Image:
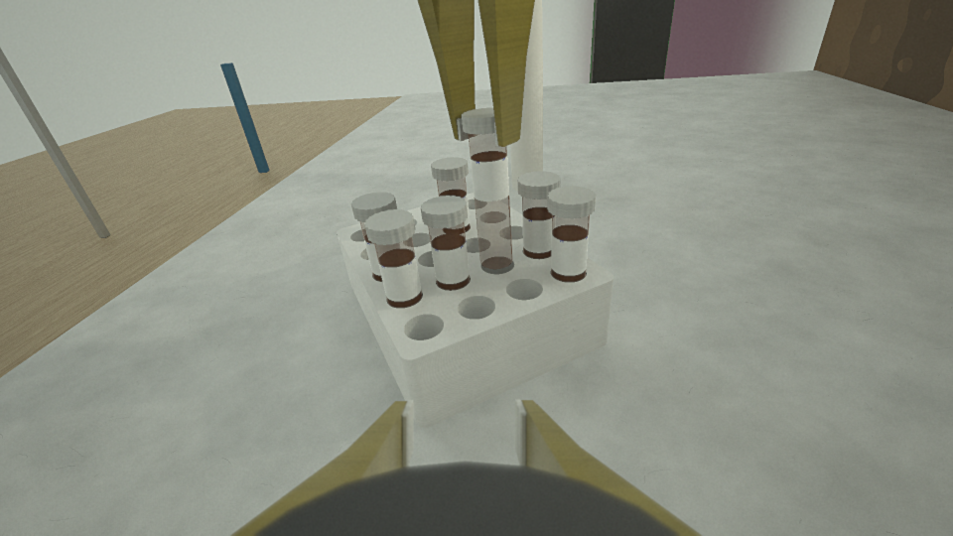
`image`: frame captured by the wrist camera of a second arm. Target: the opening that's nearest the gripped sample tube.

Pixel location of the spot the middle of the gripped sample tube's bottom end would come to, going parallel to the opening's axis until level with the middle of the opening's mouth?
(496,265)
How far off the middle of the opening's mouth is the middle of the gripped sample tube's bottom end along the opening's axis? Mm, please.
3.9 mm
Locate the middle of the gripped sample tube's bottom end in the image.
(496,261)
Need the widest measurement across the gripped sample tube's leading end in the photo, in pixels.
29
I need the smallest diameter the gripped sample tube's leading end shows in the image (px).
15
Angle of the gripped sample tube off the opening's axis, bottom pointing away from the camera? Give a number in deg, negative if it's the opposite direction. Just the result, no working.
-1
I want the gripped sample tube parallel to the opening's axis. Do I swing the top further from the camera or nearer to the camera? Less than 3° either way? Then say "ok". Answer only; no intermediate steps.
ok
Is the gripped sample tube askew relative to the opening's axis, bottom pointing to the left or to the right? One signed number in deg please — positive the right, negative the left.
1
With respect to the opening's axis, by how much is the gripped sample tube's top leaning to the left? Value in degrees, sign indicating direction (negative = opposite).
1
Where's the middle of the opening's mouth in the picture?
(497,265)
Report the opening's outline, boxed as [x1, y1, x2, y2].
[481, 256, 514, 274]
